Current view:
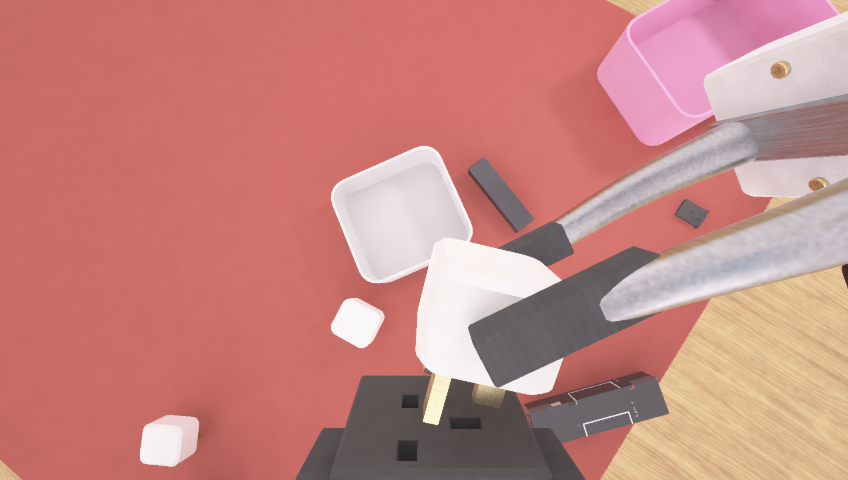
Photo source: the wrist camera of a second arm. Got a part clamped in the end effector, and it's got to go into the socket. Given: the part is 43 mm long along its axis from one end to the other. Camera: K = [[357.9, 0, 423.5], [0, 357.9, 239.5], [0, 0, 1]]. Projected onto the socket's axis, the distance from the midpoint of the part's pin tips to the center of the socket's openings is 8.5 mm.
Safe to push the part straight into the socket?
Not yet. Swing the part's back end 14° to the left and 2° away from the viewer, pivoting on its tip. Move the part 6 mm to the left. Then guide it straight in.

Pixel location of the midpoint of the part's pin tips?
(460, 397)

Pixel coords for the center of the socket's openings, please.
(440, 422)

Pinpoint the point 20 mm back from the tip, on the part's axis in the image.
(478, 336)

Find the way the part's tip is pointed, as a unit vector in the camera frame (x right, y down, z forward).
[-0.23, 0.95, 0.21]

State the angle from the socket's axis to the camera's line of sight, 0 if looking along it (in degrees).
54

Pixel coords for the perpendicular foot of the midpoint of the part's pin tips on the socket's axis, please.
(440, 396)

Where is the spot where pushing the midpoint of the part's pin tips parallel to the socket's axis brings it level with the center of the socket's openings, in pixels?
(460, 423)

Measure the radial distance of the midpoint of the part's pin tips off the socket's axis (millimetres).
6
